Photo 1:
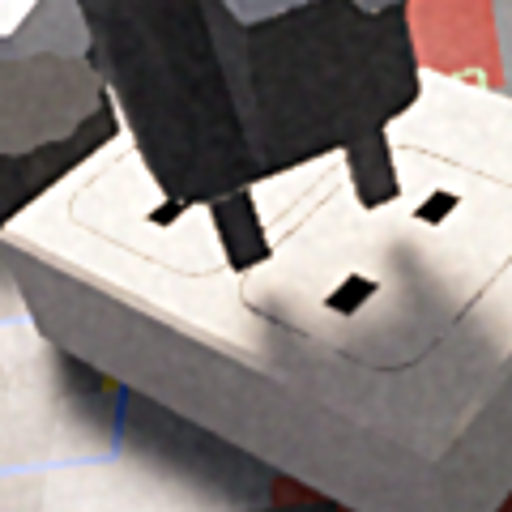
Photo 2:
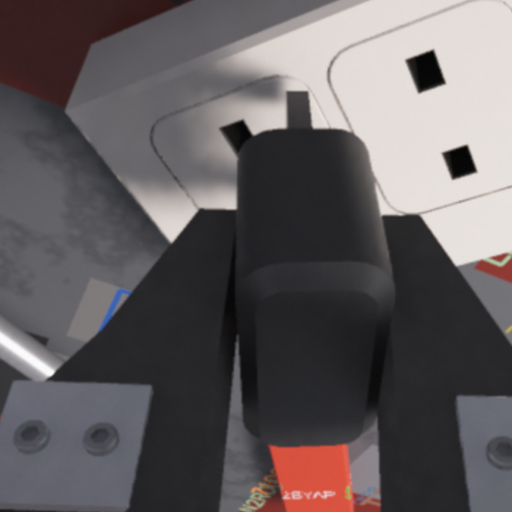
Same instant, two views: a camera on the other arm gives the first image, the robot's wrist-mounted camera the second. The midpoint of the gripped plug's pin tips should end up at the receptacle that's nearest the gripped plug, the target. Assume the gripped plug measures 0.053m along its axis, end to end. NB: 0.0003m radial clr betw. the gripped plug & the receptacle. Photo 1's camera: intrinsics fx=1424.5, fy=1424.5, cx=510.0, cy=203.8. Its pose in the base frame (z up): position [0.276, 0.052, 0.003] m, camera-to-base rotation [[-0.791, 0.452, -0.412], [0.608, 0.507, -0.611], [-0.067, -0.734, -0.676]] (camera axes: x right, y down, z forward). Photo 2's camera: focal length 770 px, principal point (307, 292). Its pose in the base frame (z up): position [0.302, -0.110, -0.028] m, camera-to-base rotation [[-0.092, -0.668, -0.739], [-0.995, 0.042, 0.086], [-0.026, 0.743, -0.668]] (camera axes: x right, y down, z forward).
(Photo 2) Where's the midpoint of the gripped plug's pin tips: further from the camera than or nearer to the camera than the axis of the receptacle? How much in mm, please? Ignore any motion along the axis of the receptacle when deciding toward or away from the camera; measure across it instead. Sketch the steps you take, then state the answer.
Photo 2: leading end at (296, 155), receptacle at (265, 179)
Photo 1: leading end at (316, 230), receptacle at (395, 249)
Let g be the gap along the axis, d the offset away from photo 2's camera, and s the offset to the right in photo 2
s ≈ 5.6 mm
In photo 2 it looks -5.1 mm out along the axis: 0.64 g + 0.77 d - 0.02 s = -5.1
In photo 1 it looks -11.3 mm across the axis (right is positive): 0.96 d - 0.29 s = -11.3
Solving: g = 4.3 mm, d = -10.1 mm
Answer: Nearer, 10.1 mm
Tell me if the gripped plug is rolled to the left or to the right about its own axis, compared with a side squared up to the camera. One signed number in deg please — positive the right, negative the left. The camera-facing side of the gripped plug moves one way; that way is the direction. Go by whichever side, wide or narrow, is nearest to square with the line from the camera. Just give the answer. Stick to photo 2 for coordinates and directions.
5
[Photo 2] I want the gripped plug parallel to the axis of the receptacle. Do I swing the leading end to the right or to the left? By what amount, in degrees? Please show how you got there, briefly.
Leading end at (296, 155)
50 mm back along its center line: (312, 360)
If it were straight, that would be at (283, 369)
The difference has a component of 27.5 px to the right
At about 6.88 px/mm, that's 27.5 / 6.88 = 4.0 mm
Its rear end leans asin(4.0 / 50) = 5° that way, so its leading end points to the left
Answer: Right, 5 degrees
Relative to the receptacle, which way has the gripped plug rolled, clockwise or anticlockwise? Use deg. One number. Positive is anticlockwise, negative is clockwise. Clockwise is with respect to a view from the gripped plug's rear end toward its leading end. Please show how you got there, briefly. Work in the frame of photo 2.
Across its leading end, its midline runs from (285, 155) to (306, 155)
Matched to the receptacle, that would run from (286, 159) to (305, 151)
So it's rolled about 25° clockwise
Answer: -25
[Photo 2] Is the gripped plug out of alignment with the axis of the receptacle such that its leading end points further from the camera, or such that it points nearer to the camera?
Further
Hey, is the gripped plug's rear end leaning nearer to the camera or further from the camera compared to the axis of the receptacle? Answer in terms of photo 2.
Nearer
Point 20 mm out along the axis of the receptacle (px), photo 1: (378, 150)
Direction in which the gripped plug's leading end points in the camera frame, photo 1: [0.14, 0.76, 0.63]
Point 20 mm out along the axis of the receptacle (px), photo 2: (258, 249)
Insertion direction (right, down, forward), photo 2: [0.03, -0.74, 0.67]
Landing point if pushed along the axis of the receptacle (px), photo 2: (296, 141)
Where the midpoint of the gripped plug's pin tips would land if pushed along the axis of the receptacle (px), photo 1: (320, 251)
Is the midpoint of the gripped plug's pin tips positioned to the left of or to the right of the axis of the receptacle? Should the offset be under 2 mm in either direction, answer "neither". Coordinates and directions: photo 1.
Left
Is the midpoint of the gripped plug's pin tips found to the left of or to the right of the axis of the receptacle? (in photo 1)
Left
